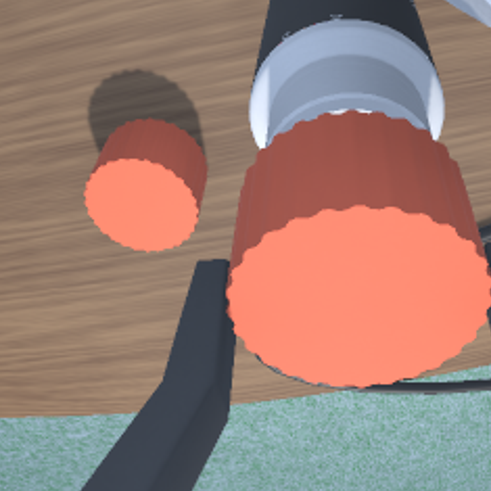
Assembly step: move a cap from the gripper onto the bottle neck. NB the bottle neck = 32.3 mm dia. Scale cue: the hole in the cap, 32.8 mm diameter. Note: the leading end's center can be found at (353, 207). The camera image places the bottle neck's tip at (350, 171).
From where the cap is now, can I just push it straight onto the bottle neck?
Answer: Yes. It's lined up and straight, so guide it straight on.
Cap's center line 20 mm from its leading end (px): (359, 291)
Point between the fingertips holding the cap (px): (358, 277)
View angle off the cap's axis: 39.0°
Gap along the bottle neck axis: 10.6 mm
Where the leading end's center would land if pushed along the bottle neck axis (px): (350, 171)
